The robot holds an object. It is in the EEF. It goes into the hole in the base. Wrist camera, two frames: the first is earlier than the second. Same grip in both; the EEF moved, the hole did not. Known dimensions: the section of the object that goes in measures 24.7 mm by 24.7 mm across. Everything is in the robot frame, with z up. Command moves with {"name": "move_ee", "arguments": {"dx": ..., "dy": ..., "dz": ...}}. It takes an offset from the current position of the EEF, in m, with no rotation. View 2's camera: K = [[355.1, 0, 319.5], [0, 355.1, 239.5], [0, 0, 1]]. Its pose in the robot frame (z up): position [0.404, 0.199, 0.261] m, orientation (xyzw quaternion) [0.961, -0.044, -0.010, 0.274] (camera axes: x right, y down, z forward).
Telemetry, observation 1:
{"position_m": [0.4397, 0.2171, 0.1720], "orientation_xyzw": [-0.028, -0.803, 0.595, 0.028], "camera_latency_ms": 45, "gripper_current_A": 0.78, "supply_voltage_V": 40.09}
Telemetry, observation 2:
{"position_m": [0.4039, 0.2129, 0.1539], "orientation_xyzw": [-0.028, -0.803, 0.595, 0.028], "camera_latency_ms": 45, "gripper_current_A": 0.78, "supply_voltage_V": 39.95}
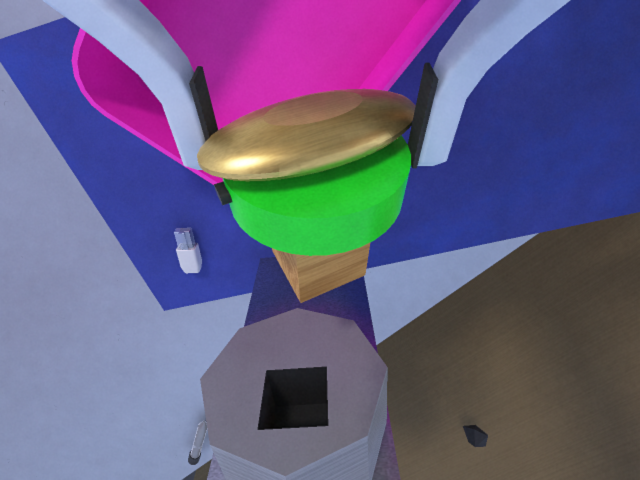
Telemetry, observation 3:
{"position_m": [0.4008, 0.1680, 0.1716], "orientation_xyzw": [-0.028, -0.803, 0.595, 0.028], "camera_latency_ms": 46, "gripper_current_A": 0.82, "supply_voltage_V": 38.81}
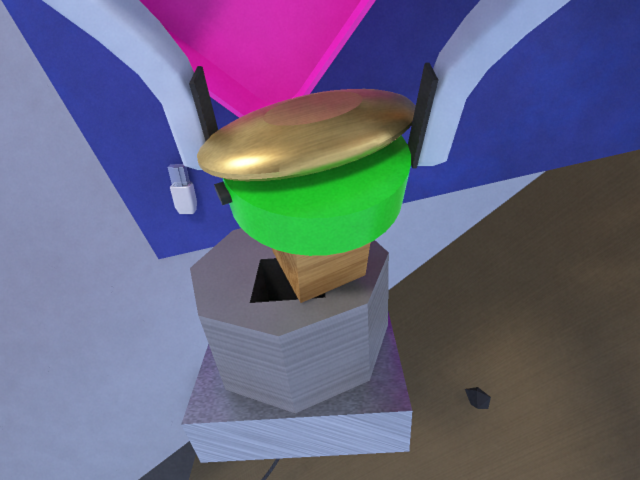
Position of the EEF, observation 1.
[0.4397, 0.2171, 0.1720]
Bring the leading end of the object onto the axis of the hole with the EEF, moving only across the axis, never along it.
{"name": "move_ee", "arguments": {"dx": -0.0106, "dy": 0.0000, "dz": -0.0001}}
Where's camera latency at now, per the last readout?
46 ms
